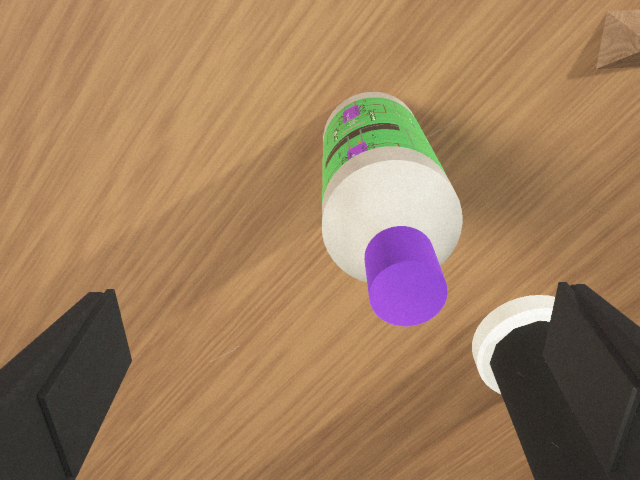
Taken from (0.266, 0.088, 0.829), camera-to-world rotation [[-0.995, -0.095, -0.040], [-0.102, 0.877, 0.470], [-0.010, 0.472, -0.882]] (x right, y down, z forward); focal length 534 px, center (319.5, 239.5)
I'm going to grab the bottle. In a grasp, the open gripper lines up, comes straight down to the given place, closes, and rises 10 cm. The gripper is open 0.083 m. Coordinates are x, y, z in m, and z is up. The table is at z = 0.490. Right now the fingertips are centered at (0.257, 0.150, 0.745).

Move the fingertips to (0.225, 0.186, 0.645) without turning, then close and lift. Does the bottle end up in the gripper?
Yes.

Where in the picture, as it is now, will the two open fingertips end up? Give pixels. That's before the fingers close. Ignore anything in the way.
(295, 250) and (506, 246)

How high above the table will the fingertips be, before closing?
0.155 m

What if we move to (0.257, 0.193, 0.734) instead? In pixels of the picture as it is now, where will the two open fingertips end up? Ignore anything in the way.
(150, 434) and (481, 431)

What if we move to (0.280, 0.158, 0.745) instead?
(13, 345) and (426, 339)

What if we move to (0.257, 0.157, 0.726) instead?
(152, 299) and (510, 293)
